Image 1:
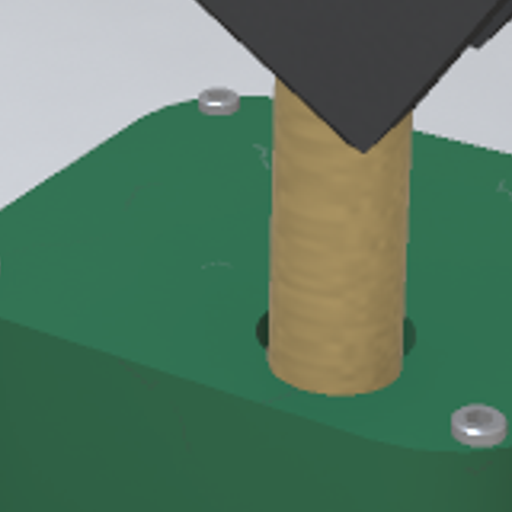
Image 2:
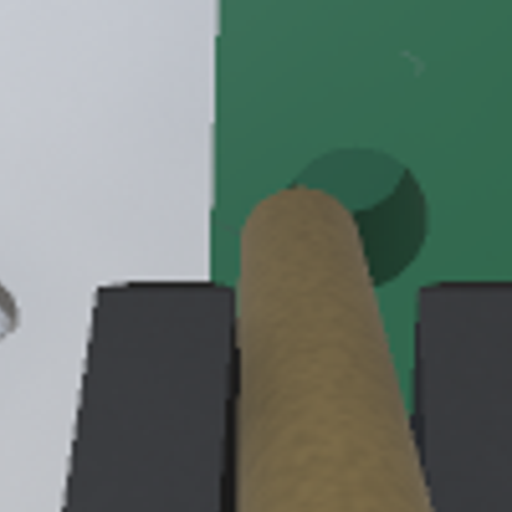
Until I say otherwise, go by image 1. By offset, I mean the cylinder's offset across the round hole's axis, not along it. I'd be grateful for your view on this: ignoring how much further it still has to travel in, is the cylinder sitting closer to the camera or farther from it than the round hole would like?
closer
